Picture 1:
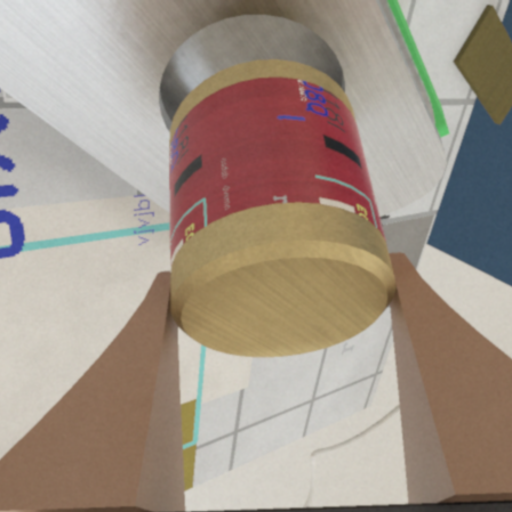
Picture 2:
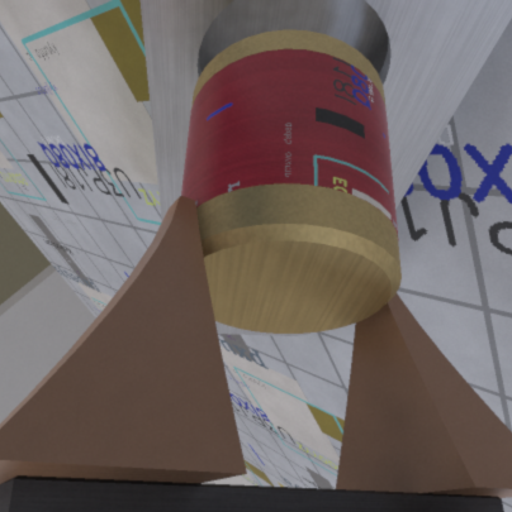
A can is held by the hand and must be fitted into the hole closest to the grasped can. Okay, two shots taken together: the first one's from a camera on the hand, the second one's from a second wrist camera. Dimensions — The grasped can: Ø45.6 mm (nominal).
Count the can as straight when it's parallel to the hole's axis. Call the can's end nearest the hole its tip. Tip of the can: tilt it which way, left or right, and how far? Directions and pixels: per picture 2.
2° to the left
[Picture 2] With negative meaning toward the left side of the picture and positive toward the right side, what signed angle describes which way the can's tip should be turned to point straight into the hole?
-2°
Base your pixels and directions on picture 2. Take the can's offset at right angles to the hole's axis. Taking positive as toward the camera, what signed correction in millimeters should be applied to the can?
-0.7 mm
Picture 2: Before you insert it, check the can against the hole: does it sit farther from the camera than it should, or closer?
Closer
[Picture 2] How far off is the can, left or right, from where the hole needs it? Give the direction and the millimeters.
1.8 mm left
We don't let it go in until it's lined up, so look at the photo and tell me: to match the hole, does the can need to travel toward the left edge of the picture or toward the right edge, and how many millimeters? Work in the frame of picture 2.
Toward the right edge, 1.8 mm
